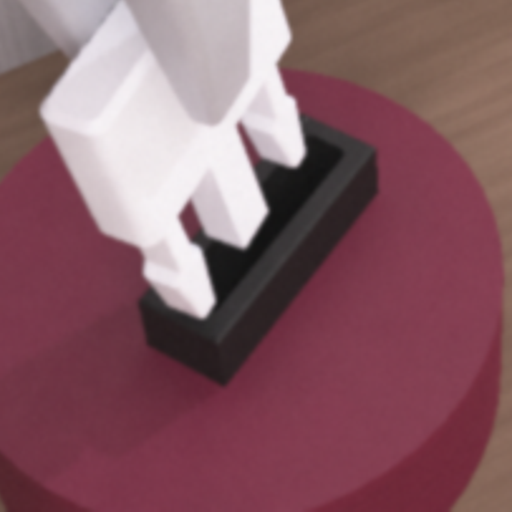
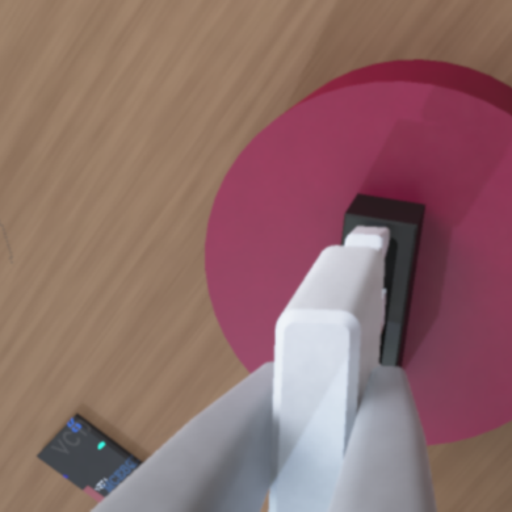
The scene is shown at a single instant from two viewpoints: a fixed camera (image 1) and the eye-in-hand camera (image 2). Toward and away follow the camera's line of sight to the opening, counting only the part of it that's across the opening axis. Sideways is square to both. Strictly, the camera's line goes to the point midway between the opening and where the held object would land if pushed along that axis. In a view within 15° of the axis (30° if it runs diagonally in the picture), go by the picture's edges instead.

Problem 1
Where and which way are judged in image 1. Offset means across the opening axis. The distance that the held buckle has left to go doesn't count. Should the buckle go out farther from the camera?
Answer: Yes
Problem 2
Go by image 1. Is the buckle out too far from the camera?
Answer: No
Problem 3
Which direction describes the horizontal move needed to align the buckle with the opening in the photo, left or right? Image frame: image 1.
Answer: Right
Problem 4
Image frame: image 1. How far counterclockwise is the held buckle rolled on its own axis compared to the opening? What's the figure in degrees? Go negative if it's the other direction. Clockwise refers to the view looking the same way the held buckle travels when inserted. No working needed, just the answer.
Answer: 5
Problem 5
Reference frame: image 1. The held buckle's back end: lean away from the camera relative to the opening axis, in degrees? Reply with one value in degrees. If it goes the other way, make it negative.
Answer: -4
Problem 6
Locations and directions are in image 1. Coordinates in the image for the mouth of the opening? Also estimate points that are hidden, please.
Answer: (261, 219)
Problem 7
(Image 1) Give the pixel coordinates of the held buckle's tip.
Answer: (237, 225)
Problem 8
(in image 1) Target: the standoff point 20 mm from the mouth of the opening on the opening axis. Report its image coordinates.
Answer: (249, 118)
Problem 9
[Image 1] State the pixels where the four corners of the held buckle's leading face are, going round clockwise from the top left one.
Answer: (269, 138), (306, 150), (203, 318), (165, 304)
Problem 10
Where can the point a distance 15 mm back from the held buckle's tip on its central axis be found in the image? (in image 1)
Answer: (210, 158)
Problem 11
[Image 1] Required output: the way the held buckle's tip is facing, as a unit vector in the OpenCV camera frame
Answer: [0.12, 0.67, 0.73]
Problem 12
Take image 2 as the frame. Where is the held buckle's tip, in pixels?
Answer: (368, 304)
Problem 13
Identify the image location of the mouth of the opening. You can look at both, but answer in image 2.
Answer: (368, 316)
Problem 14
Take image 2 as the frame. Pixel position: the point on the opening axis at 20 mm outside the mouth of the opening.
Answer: (338, 387)
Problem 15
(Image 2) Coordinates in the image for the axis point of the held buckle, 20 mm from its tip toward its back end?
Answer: (348, 359)
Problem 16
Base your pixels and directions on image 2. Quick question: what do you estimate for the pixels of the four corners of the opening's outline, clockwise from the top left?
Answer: (358, 231), (399, 238), (377, 395), (338, 389)
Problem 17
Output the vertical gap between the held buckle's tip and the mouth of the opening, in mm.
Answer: 3.5
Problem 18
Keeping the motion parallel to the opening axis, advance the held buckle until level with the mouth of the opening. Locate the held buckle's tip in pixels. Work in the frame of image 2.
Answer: (372, 293)
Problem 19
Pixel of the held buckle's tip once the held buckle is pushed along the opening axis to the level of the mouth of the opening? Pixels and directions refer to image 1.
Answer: (240, 242)
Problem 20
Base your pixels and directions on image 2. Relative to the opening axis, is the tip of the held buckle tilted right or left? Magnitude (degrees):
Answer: 1° left
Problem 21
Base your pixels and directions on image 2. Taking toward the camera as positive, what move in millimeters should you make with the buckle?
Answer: -4.3 mm
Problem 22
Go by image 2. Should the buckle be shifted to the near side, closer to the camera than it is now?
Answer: No
